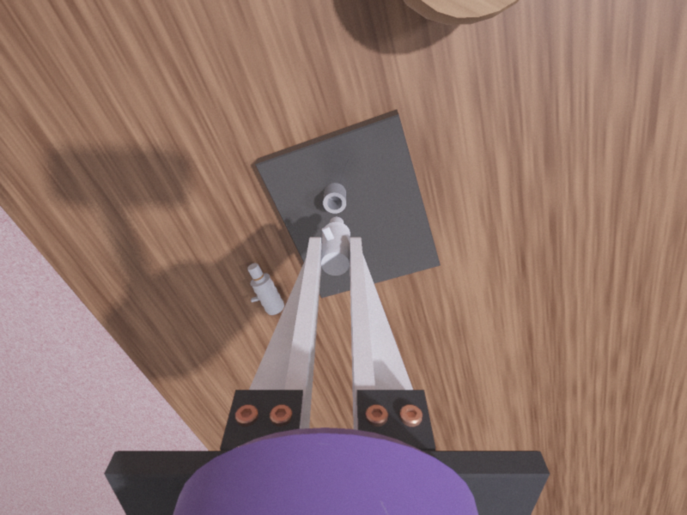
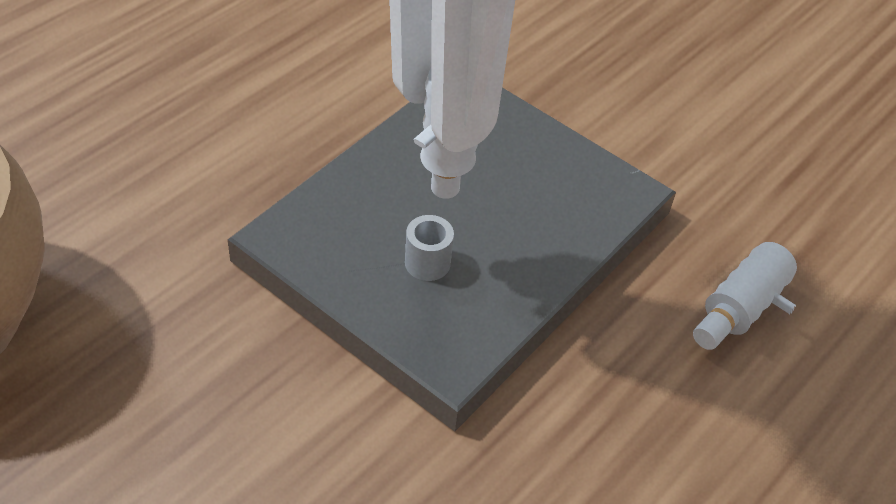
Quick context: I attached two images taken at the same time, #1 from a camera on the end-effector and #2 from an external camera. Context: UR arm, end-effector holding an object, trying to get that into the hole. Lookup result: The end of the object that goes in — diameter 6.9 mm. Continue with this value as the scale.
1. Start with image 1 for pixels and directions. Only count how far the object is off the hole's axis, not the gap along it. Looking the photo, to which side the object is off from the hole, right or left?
Right
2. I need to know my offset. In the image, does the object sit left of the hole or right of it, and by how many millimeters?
Right of it, 1 mm
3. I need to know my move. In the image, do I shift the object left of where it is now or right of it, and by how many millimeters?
Left of it, 1 mm
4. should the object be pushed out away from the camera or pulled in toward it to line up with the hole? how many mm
pulled in toward the camera, 4 mm
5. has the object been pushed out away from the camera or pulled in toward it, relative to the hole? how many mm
pushed out away from the camera, 4 mm
